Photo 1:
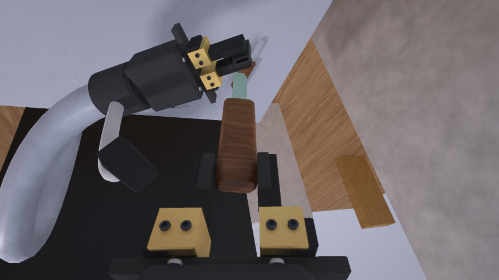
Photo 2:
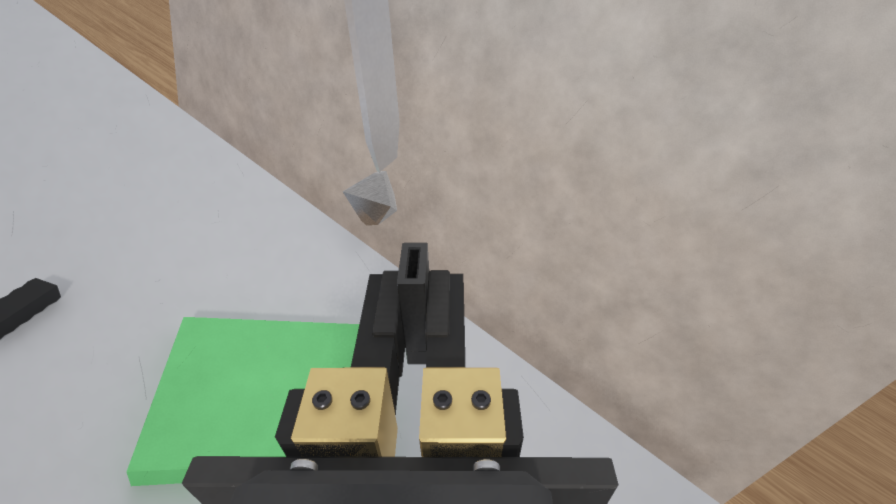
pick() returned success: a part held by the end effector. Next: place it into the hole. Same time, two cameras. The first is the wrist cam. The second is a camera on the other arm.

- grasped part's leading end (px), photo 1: (240, 73)
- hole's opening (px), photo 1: (241, 60)
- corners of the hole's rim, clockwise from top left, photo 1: (235, 61), (247, 57), (248, 60), (236, 63)
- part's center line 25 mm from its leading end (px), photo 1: (239, 89)
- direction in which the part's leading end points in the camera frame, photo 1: [-0.01, -0.70, 0.71]
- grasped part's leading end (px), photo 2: (387, 164)
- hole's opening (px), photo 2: (413, 262)
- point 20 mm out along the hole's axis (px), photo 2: (407, 200)
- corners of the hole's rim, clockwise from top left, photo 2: (410, 248), (418, 248), (416, 277), (406, 277)
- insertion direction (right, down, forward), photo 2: [0.02, 0.76, 0.65]
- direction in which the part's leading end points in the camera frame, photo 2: [0.02, 0.76, 0.66]
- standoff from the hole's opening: 30 mm
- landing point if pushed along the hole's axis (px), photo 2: (398, 261)
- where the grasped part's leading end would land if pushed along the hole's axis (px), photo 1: (240, 57)
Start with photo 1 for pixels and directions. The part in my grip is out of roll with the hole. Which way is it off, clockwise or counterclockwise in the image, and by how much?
Clockwise, by 26°.
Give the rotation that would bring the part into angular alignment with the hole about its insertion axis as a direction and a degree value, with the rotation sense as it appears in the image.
anticlockwise 26 deg
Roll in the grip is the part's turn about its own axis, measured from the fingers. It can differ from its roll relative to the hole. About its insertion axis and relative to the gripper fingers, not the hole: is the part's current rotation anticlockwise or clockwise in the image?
clockwise
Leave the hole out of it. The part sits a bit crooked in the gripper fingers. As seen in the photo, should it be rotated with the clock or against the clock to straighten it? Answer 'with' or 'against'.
against
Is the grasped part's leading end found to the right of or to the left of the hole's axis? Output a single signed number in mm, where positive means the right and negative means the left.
-1
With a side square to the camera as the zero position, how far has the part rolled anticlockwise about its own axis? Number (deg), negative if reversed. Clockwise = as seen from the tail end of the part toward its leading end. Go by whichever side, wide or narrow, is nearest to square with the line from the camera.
-4
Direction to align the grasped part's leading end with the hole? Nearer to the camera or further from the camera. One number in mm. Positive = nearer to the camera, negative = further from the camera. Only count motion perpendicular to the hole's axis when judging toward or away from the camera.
-4
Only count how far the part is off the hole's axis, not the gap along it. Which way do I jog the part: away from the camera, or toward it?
away
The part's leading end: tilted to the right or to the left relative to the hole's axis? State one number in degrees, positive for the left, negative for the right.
0
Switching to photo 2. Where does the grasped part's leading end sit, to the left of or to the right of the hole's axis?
left
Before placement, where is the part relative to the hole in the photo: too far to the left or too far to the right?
It's too far to the left.
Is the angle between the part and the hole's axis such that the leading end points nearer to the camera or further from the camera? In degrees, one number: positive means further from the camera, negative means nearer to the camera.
0
